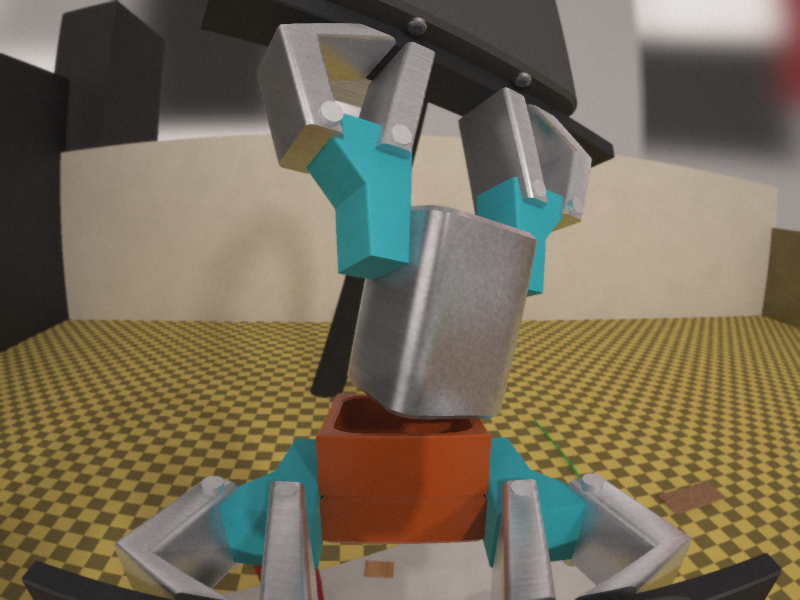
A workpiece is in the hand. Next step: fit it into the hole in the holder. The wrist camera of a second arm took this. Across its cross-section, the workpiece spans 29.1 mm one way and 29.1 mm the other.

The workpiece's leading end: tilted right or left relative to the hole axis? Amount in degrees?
11° left
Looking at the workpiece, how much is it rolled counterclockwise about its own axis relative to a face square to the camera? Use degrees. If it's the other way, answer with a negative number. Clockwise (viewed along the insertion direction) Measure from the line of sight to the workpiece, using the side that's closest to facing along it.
35
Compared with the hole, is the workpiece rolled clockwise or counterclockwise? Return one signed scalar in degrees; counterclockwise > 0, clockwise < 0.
28
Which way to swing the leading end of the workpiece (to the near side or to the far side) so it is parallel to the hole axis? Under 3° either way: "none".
none
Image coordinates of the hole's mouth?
[402, 411]
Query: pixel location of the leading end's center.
[421, 398]
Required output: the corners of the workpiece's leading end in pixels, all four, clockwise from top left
[345, 377], [437, 383], [501, 418], [398, 419]
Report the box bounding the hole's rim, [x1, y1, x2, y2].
[330, 395, 476, 431]
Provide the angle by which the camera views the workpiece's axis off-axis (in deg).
75
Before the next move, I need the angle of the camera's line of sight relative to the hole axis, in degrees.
74
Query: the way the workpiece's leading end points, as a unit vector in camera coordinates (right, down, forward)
[-0.19, 0.98, 0.06]
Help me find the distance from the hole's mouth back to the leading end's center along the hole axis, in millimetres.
3.4
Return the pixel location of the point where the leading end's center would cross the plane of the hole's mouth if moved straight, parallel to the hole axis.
[420, 412]
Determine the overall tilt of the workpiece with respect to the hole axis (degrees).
11
